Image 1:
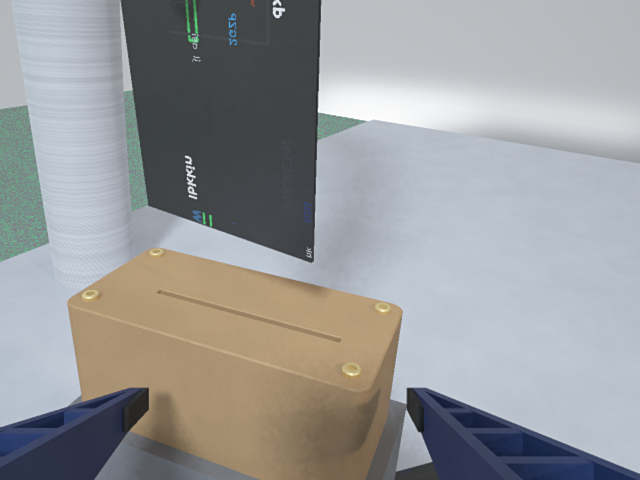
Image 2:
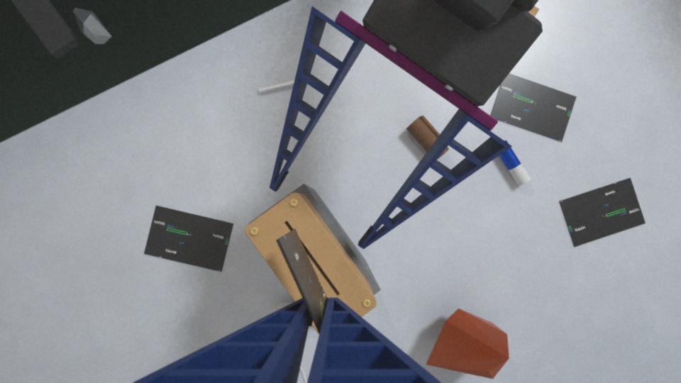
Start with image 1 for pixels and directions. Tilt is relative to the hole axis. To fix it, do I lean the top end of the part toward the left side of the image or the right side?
Right side
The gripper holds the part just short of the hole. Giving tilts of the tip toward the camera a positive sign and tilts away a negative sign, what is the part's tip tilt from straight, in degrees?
-4°
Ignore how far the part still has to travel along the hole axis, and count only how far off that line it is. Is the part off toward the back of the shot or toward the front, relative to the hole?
Toward the back
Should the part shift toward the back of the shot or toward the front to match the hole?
Toward the front
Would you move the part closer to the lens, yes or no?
Yes
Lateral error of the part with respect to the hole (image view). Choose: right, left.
Left
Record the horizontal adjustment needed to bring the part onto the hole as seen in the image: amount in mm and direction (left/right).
5.2 mm right
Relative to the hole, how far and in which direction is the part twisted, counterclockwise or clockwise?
It's twisted 11° clockwise.
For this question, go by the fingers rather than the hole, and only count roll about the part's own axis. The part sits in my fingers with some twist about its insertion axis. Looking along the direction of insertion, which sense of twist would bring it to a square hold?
Clockwise
